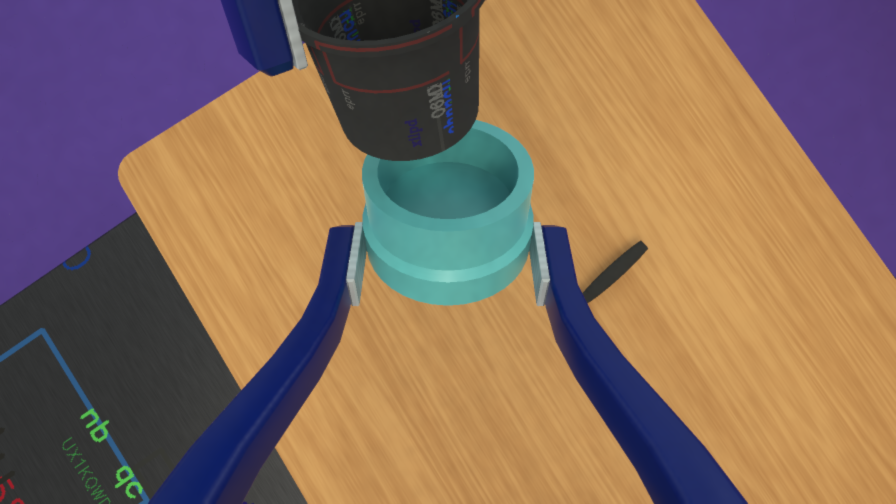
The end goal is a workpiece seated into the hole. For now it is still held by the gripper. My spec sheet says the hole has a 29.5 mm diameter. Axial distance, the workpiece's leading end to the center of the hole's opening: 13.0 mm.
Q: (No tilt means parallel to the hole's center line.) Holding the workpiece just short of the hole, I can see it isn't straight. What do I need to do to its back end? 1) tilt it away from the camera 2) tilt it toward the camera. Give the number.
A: 1
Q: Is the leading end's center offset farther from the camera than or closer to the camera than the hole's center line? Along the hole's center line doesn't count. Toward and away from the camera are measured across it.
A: farther
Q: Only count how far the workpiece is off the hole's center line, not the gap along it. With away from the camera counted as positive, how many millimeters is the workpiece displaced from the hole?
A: 2.9 mm
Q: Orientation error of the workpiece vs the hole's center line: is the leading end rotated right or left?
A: right
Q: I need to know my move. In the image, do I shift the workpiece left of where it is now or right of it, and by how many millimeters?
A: Right of it, 7.4 mm
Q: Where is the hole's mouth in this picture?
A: [447, 168]
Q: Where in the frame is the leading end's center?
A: [409, 108]
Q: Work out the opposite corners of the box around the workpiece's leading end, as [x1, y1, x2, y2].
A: [341, 62, 478, 161]
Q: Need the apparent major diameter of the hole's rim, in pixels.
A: 141 px
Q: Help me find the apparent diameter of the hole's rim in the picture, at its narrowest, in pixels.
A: 93 px
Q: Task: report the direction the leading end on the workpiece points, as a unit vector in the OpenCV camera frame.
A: [0.09, 0.53, 0.84]
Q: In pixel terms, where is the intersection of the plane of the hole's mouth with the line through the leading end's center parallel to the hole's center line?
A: [412, 160]
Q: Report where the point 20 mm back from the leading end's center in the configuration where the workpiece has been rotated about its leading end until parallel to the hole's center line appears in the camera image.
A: [403, 6]
